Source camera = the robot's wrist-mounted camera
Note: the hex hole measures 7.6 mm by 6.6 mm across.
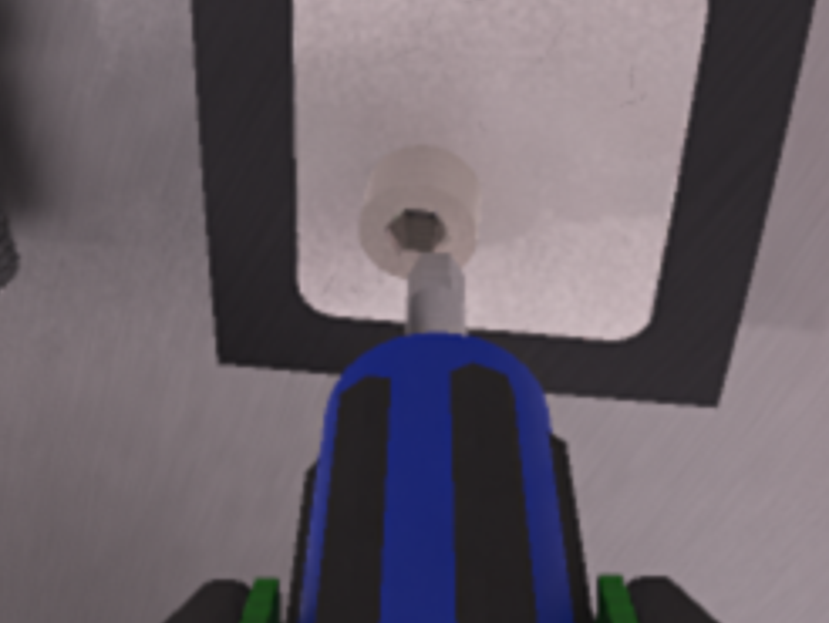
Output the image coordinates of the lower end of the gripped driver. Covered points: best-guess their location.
(435, 273)
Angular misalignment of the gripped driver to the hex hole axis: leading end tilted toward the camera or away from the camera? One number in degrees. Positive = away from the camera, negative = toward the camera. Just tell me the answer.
11
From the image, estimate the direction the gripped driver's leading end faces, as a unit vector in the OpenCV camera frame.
[-0.01, -0.49, 0.87]
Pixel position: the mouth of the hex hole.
(417, 234)
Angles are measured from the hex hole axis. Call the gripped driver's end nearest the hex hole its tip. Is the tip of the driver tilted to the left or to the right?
The tip is tilted to the left.
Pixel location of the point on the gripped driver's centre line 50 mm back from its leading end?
(437, 528)
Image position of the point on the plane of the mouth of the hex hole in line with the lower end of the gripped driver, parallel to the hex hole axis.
(441, 234)
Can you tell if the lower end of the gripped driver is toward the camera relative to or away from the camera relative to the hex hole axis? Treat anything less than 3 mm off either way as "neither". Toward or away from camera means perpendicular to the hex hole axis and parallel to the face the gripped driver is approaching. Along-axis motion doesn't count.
neither
